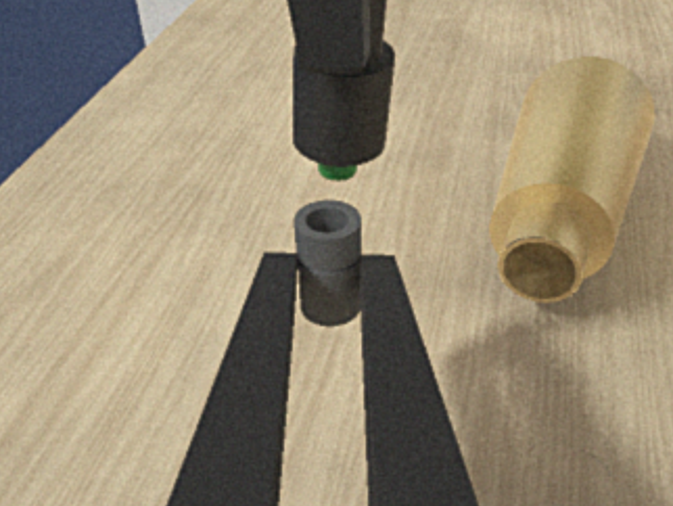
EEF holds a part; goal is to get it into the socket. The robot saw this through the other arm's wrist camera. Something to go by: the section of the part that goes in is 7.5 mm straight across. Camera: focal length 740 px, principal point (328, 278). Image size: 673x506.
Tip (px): (337, 170)
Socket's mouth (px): (327, 219)
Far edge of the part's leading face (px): (336, 159)
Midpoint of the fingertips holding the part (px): (346, 43)
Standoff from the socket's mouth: 9.9 mm
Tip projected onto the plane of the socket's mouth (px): (338, 213)
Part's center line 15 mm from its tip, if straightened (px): (335, 97)
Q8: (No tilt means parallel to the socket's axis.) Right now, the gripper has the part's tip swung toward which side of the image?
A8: Left
